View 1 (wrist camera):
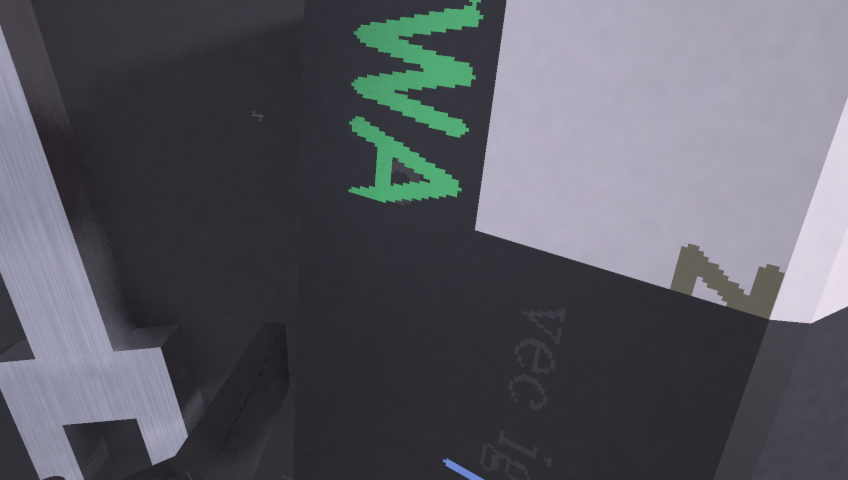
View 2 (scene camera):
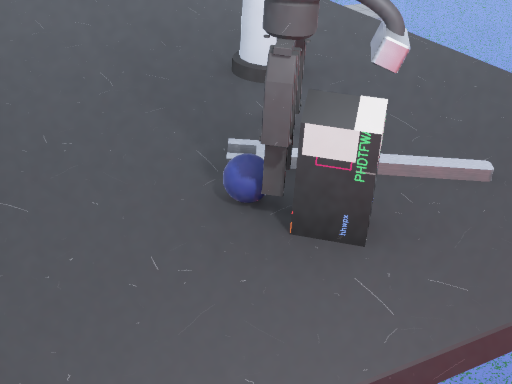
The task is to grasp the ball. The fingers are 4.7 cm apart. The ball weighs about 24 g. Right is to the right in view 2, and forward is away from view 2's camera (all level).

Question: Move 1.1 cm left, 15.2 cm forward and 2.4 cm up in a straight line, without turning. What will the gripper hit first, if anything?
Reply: The ball
